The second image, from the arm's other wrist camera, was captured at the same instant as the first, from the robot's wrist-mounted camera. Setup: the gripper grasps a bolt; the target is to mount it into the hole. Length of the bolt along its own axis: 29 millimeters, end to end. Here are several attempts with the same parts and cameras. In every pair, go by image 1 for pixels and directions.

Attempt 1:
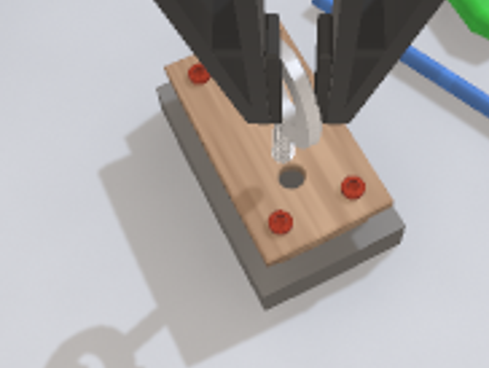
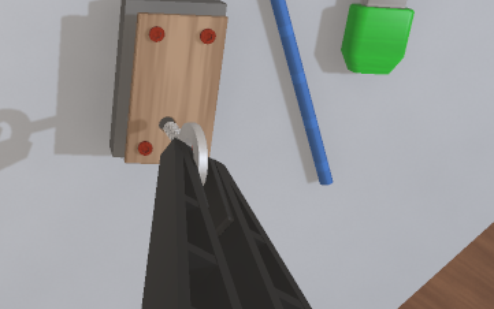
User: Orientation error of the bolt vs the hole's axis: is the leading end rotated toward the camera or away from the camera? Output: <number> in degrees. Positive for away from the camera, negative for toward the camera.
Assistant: -0.5
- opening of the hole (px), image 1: (291, 175)

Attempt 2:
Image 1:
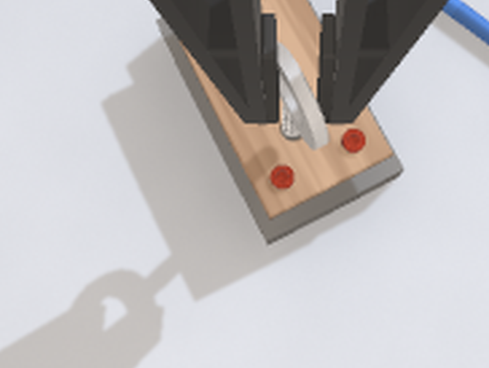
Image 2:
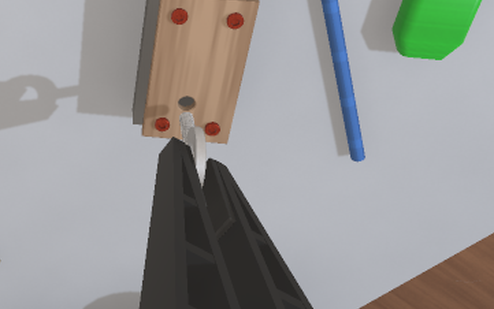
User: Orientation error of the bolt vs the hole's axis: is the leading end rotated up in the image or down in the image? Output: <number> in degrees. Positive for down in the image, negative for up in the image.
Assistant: 0.0
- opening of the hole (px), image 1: (293, 127)
